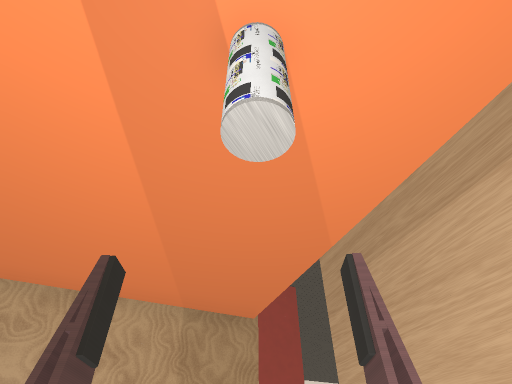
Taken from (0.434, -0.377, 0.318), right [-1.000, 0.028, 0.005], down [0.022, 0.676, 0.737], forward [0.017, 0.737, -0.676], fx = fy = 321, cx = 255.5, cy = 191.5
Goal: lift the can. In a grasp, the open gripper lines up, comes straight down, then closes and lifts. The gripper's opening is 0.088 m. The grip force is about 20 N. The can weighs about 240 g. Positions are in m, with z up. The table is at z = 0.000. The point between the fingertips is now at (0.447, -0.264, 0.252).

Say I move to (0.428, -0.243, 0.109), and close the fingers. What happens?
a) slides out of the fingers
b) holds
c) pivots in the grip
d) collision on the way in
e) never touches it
b

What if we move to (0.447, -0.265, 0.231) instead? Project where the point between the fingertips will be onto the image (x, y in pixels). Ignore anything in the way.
(234, 220)

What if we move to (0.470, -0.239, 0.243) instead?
(188, 274)

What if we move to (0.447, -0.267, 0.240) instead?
(232, 234)

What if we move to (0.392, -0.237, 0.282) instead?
(372, 363)
